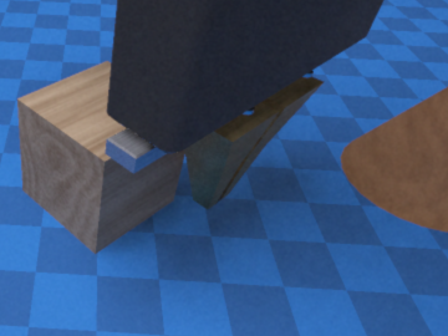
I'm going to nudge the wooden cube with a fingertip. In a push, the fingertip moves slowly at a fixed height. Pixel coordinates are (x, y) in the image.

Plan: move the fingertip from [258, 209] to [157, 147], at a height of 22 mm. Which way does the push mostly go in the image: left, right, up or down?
left

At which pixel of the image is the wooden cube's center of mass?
[101, 153]

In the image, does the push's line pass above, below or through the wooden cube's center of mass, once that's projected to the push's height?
Above it

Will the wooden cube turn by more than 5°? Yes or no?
Yes
